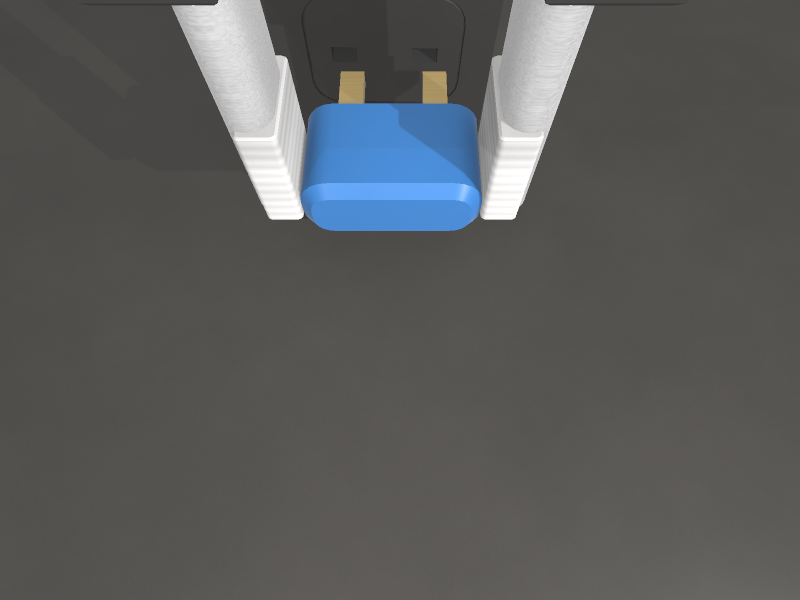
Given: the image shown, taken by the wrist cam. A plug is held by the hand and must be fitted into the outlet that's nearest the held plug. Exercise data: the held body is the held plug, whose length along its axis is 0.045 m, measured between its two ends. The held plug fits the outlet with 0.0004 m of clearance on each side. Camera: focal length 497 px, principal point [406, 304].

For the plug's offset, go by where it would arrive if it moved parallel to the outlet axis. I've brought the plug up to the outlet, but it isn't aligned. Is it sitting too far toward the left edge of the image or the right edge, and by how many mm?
The right edge, 3 mm

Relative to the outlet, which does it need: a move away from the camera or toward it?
toward
